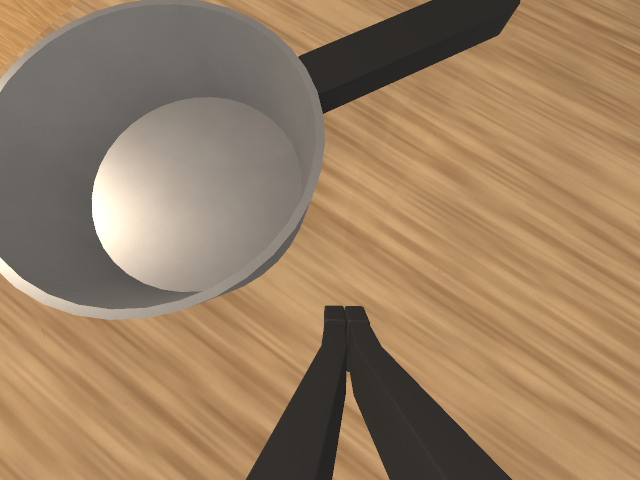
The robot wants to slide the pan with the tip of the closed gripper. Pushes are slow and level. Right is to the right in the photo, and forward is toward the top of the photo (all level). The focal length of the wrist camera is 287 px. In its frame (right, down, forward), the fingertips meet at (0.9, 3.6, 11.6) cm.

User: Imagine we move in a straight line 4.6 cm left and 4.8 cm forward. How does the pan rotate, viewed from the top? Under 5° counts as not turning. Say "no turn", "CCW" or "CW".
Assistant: no turn
